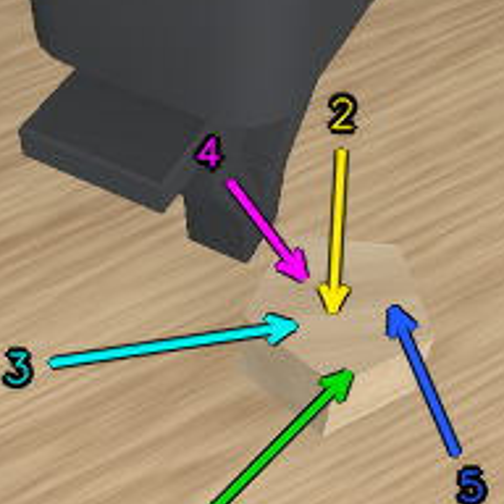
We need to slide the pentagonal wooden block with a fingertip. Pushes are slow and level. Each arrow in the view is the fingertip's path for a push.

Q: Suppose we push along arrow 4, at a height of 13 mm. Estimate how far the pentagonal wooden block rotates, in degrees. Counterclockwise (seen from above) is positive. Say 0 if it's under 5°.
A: 0
